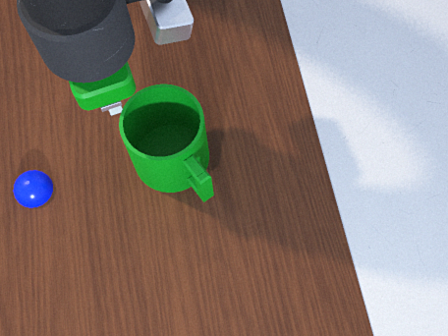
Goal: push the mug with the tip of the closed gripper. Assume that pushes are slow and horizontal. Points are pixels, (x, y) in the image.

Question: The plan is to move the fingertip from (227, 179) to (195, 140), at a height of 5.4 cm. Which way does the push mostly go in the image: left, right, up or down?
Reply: up

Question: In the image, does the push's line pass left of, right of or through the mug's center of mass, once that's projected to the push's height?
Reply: Right of it

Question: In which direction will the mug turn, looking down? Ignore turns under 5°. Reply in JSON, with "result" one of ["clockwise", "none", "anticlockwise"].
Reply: {"result": "anticlockwise"}
